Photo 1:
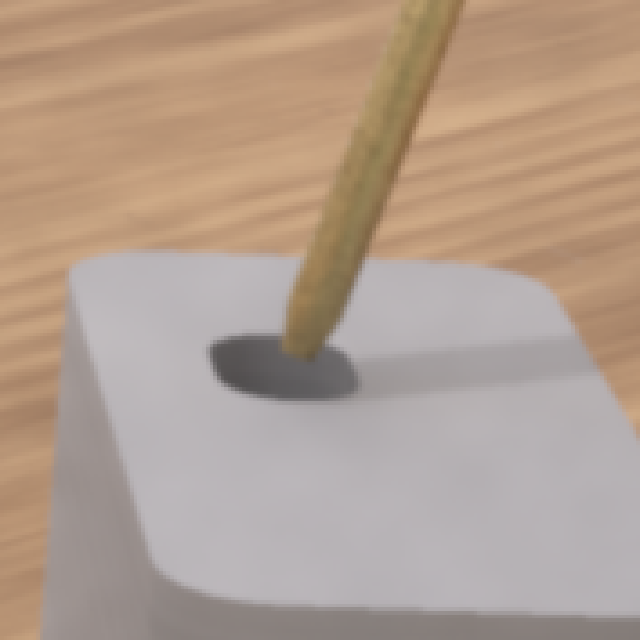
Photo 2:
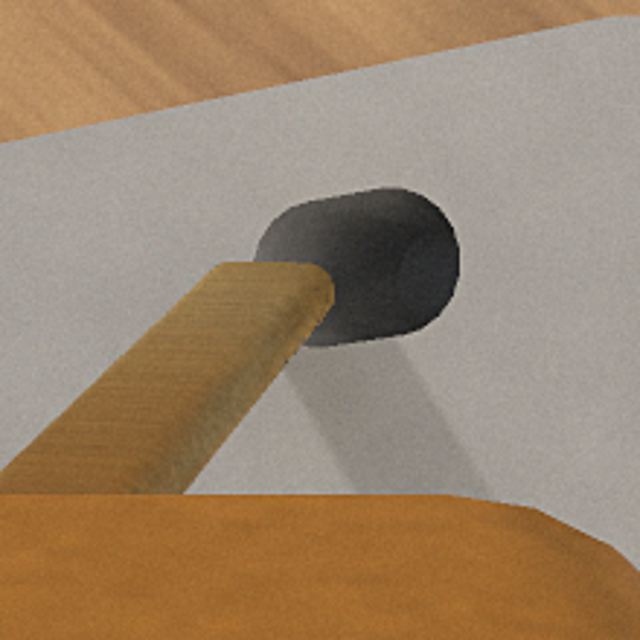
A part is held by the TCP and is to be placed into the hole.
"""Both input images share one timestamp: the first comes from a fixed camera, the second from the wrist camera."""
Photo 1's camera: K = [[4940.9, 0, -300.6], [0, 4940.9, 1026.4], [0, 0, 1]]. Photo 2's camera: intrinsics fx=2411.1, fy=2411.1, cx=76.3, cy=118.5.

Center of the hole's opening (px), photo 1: (283, 367)
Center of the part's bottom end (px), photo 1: (297, 352)
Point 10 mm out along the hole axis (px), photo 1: (294, 253)
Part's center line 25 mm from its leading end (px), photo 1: (407, 68)
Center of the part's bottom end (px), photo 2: (280, 278)
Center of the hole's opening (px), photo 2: (354, 267)
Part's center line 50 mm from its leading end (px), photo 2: (107, 466)
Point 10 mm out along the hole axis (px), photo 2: (308, 262)
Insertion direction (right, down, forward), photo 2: [0.47, 0.09, 0.88]
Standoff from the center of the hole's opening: 3.1 mm
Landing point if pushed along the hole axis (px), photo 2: (294, 280)
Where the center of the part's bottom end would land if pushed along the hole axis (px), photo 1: (293, 387)
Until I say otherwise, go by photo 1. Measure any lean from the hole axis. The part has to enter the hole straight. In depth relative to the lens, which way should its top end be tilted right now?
Toward the lens
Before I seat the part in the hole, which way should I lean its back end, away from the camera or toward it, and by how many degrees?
Toward the camera, by 10 degrees.
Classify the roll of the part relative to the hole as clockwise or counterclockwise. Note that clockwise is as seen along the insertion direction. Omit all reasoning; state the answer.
Clockwise
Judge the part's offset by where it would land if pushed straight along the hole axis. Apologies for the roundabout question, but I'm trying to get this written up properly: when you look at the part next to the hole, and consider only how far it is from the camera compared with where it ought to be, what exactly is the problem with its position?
It's too close to the camera
